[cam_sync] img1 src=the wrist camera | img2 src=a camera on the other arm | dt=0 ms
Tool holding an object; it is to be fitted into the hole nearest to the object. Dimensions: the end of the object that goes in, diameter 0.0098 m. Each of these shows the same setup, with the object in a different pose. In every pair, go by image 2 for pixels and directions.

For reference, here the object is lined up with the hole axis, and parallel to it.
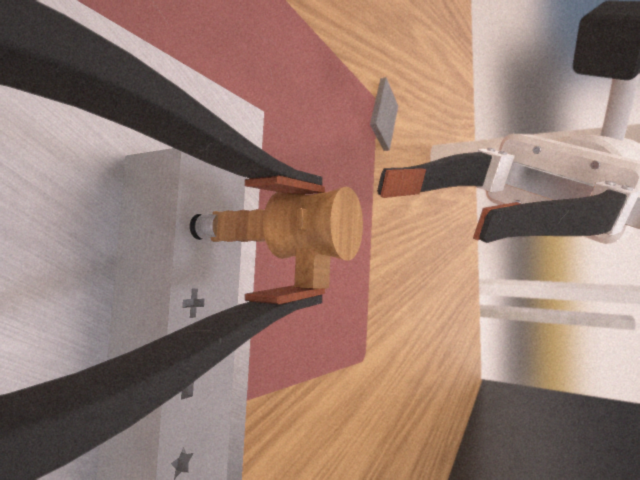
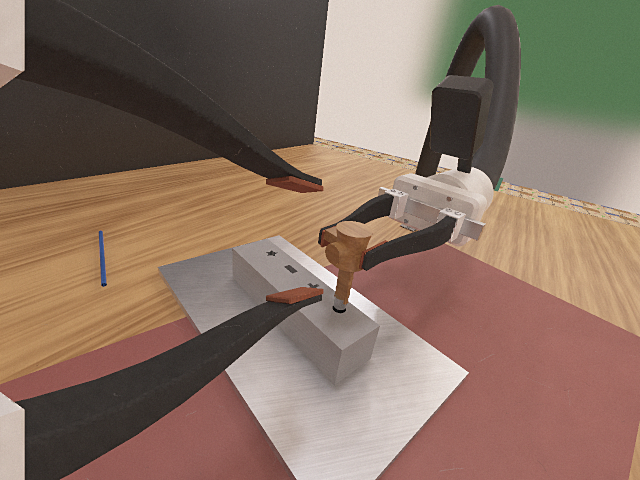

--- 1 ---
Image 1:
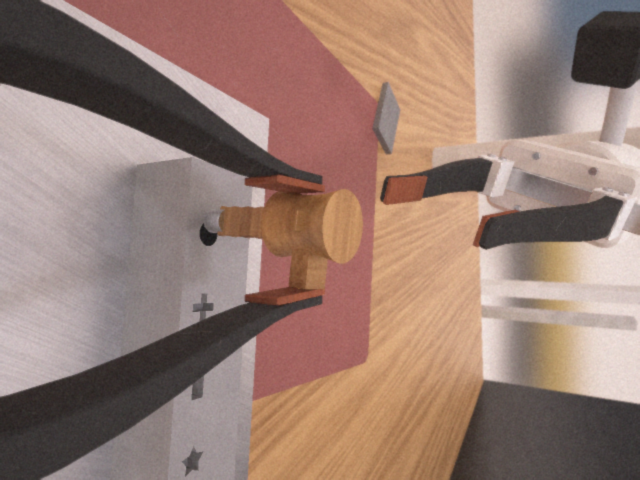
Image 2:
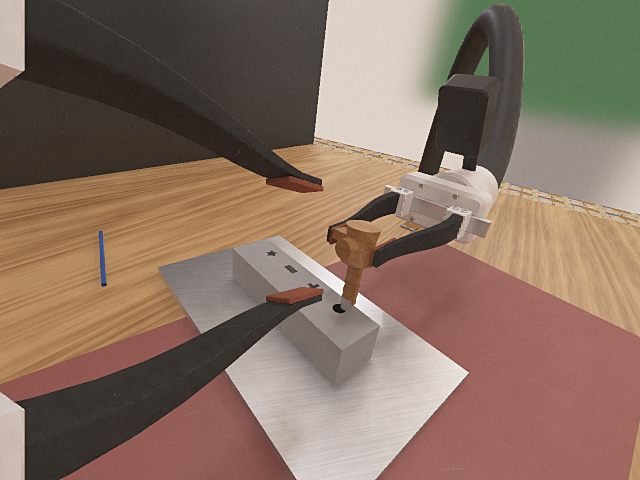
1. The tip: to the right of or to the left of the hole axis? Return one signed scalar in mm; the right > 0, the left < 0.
5.3
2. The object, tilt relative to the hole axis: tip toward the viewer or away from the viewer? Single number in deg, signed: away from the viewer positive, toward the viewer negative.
-7
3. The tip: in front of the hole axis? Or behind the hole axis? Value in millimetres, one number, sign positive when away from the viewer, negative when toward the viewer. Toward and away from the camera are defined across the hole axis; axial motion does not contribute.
-1.5
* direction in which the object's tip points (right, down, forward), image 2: [-0.15, 0.92, 0.36]

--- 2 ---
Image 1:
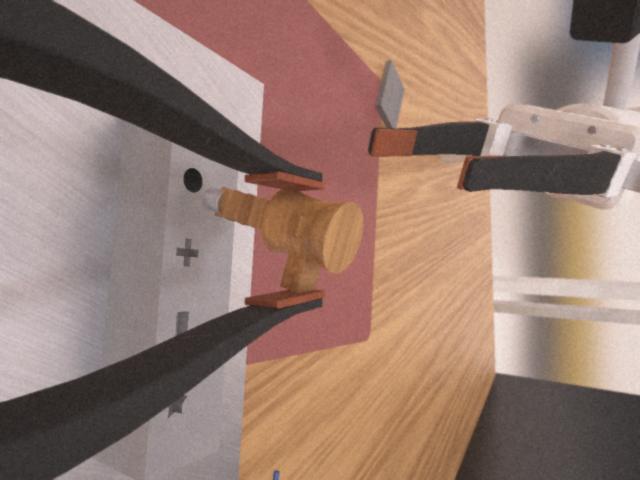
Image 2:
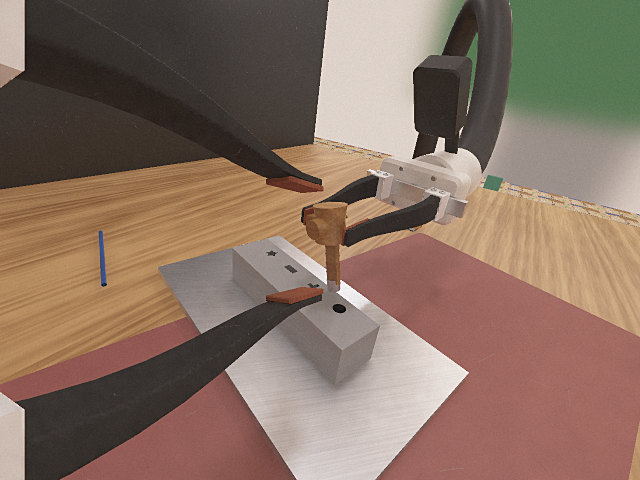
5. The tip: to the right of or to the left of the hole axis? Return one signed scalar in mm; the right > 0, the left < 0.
-6.4
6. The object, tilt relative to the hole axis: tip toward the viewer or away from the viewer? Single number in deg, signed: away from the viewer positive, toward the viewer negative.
-9
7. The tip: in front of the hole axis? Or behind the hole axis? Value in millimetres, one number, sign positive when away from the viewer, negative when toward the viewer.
5.7
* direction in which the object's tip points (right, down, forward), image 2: [0.05, 0.95, 0.29]
